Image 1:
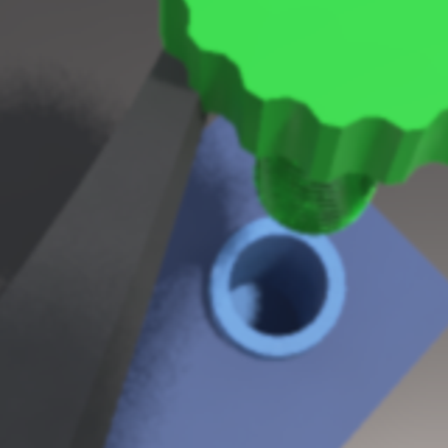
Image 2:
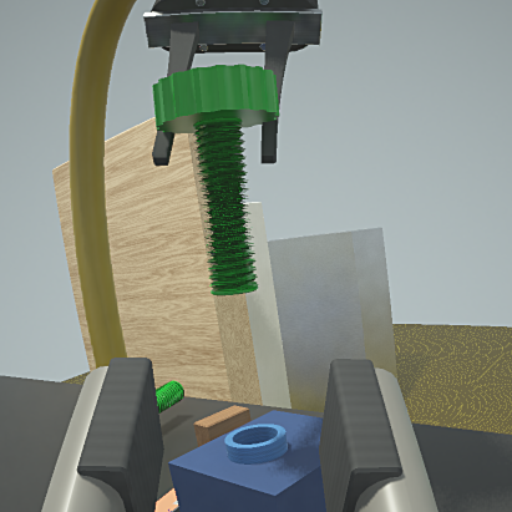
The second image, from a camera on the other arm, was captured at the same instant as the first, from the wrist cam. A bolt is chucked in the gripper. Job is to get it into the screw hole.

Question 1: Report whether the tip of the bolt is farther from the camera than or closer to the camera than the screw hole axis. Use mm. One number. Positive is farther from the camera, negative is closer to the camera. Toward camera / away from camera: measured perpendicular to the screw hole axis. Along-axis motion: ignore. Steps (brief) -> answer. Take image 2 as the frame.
Image 2: tip at [234, 291], screw hole at [255, 435]
Image 1: tip at [313, 178], screw hole at [278, 284]
Let g be the gap along the axis, d the offset away from image 2's camera, and s the offset to the right in image 2
s ≈ 1.3 mm
In image 2 it looks 57.9 mm out along the axis: 0.93 g + 0.36 d = 57.9
In image 1 it looks 16.9 mm out along the axis: 0.23 g - 0.85 d - 0.48 s = 16.9
Solving: g = 63.6 mm, d = -3.4 mm
So: -3.4
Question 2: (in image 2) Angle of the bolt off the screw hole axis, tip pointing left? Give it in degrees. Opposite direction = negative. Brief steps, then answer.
Tip at [234, 291]
50 mm back along its center line: [222, 167]
If it were straight, that would be at [215, 169]
The difference has a component of 6.6 px right
At about 2.57 px/mm, that's 6.6 / 2.57 = 2.6 mm
Its top leans asin(2.6 / 50) = 3° that way, so its tip points left
So: 3
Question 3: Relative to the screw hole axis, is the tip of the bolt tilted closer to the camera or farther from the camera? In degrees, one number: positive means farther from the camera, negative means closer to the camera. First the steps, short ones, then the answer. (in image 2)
If it were straight, the bolt would be seen about 85° from end-on
It's seen about 82° from end-on
Its top leans 85 - 82 = 3° closer to the camera, so its tip points farther from the camera
So: 3
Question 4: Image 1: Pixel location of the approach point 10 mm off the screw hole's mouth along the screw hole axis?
[284, 273]
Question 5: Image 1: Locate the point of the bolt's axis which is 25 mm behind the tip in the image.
[327, 122]
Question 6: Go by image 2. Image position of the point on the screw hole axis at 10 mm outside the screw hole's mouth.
[251, 414]
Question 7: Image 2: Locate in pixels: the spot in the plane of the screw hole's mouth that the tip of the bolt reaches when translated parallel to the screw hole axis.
[258, 437]
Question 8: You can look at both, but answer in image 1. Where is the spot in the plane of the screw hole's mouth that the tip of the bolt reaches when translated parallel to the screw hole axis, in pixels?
[272, 266]
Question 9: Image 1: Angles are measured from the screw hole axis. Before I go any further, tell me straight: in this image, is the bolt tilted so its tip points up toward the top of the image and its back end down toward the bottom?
No
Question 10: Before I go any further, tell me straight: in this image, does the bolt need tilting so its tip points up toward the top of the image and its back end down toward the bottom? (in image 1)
Yes
